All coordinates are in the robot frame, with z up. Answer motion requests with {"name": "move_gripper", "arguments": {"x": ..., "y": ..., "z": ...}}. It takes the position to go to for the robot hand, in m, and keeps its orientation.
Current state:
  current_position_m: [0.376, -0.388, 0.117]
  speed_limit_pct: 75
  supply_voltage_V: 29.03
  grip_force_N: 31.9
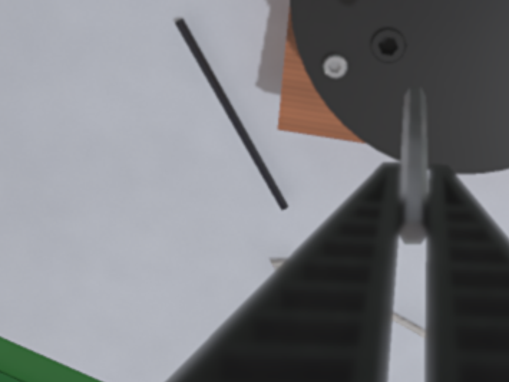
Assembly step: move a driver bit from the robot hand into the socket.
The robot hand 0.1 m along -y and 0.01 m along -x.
{"name": "move_gripper", "arguments": {"x": 0.366, "y": -0.488, "z": 0.117}}
